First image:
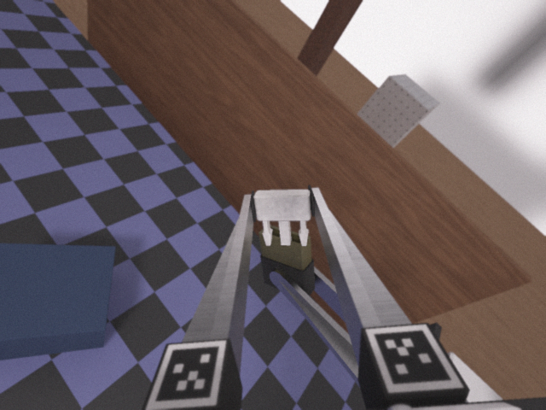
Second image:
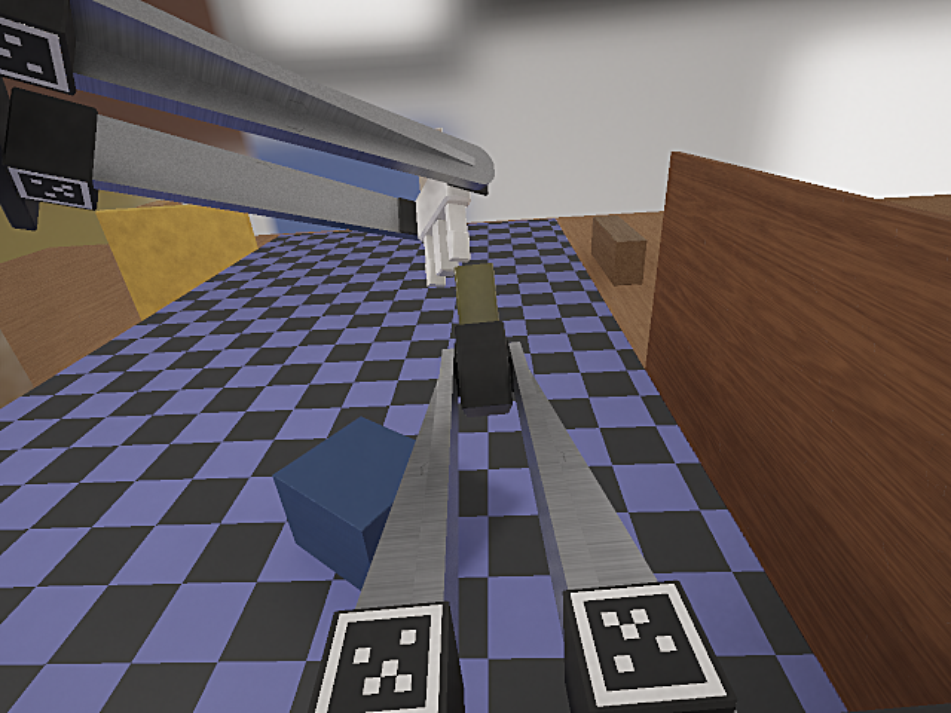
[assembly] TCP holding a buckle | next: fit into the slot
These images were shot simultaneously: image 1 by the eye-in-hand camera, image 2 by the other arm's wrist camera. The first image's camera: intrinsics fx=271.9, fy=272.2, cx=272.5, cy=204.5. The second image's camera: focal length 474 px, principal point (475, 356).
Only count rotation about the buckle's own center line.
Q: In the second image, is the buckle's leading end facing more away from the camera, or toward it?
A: toward

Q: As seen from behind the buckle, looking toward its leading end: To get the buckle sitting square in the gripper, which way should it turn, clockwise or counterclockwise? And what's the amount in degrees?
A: 11° counterclockwise

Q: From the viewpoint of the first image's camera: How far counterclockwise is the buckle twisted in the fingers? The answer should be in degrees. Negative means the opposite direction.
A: -11
